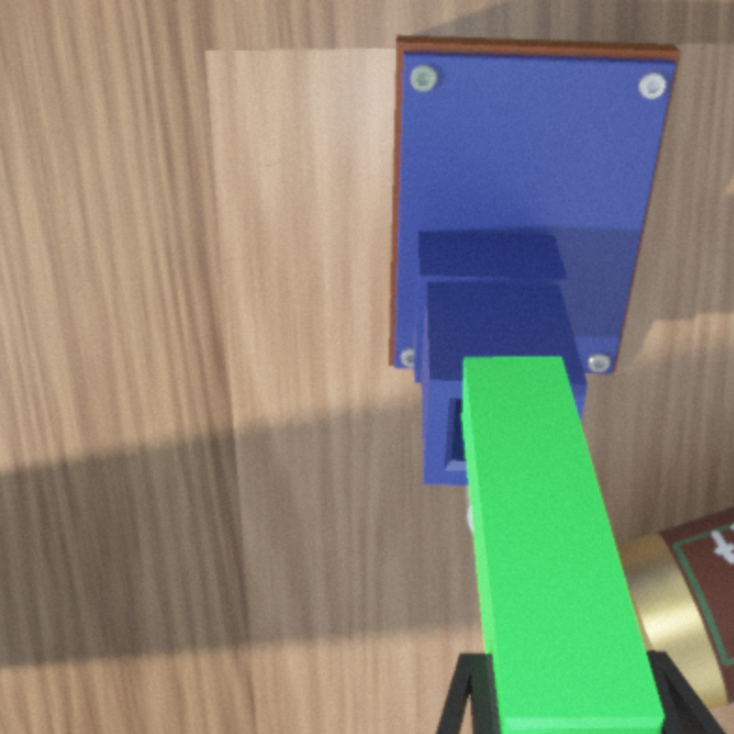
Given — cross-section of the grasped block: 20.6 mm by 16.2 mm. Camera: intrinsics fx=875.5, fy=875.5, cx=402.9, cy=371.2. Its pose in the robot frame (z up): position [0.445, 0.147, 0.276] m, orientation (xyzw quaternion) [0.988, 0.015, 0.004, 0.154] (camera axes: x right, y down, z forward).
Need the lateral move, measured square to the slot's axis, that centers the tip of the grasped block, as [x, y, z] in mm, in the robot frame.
[0.6, -18.6, -5.8]
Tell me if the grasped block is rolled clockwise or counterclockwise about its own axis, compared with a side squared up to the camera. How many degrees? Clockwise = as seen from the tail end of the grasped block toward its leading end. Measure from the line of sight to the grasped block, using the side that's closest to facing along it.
12 degrees clockwise
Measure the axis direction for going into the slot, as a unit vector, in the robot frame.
[0.00, 0.30, -0.95]
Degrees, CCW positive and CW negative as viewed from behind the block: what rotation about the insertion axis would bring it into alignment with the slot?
-3°
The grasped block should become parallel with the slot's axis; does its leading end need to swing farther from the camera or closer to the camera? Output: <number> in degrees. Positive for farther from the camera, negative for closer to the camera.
-1
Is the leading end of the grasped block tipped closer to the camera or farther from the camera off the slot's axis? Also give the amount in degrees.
1 degree farther
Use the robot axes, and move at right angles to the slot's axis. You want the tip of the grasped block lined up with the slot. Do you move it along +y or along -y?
-y
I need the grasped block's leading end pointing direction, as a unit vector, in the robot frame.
[-0.01, 0.27, -0.96]
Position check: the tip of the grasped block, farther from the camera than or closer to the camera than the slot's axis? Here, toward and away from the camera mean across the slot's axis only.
Closer
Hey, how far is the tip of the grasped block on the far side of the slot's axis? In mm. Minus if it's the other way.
-19.2
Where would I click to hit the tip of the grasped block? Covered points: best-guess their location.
[510, 386]
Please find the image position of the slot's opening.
[502, 436]
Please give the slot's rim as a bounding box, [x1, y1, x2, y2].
[451, 403, 555, 467]
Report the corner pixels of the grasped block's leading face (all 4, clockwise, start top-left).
[468, 358], [556, 357], [550, 412], [466, 413]
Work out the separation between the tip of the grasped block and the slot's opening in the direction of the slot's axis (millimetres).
6.5
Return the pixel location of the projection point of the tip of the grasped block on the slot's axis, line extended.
[504, 454]
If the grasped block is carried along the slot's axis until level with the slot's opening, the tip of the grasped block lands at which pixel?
[507, 369]
